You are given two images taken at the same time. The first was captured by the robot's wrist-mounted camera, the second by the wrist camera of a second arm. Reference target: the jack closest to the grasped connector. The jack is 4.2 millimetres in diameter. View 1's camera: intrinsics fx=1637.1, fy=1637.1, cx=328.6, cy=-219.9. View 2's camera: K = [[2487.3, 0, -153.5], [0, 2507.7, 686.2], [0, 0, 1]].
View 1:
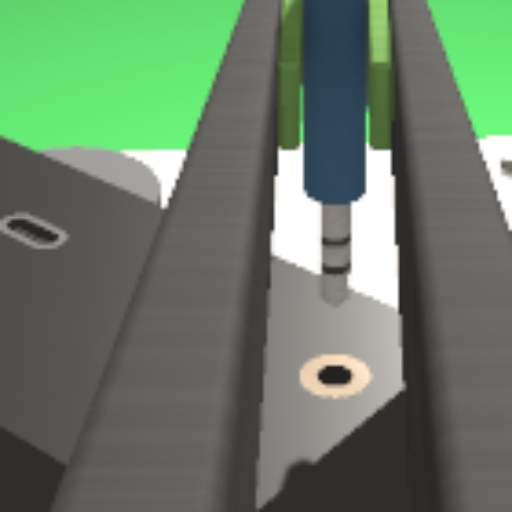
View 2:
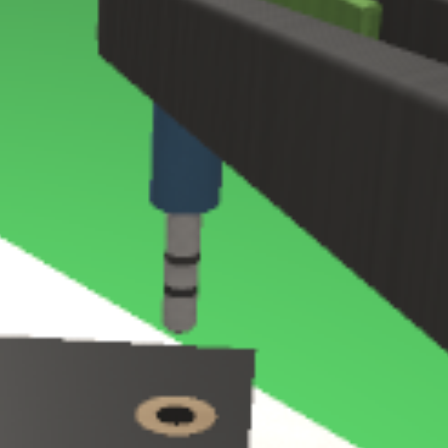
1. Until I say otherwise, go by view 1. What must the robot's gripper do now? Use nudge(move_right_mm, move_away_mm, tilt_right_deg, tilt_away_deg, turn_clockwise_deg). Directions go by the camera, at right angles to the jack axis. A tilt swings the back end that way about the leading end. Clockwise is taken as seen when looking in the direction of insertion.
nudge(0.1, -0.2, 0, 0, 0)
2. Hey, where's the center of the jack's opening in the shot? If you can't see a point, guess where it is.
(335, 376)
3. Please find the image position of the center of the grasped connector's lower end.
(334, 299)
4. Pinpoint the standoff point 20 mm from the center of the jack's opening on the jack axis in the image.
(335, 222)
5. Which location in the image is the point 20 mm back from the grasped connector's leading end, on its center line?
(335, 141)
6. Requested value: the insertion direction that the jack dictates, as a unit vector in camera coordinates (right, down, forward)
[0.00, 0.97, 0.26]
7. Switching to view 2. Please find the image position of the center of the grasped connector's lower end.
(178, 328)
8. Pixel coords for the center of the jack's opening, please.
(175, 415)
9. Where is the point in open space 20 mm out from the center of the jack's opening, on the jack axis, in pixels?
(184, 238)
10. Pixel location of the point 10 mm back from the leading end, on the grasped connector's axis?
(183, 237)
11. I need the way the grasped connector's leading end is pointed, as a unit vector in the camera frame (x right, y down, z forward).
[0.03, 0.82, 0.57]
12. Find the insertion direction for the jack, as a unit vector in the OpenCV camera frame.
[0.03, 0.82, 0.57]
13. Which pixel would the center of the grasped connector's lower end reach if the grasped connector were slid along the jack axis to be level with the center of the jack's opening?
(174, 415)
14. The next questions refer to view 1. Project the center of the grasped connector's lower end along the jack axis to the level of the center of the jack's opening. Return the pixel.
(334, 375)
